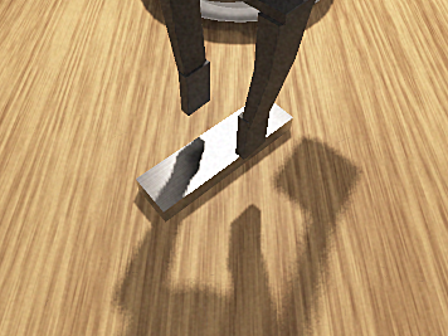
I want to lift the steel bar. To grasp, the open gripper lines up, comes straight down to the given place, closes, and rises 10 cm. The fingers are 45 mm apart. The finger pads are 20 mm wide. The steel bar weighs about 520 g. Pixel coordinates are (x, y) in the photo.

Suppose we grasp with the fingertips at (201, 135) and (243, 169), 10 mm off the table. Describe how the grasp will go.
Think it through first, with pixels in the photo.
Way in: clear.
The fingers overlap it by 5 mm from their tips.
Width at the pads: 35 mm
Once gripped, the pads press on it head-on.
Weight: about 520 g
Center of mass: (218, 152), 0 mm horizontally from the middle of where it's gripped
The pads can hold that.
Answer: It's held firmly, and lifts cleanly.
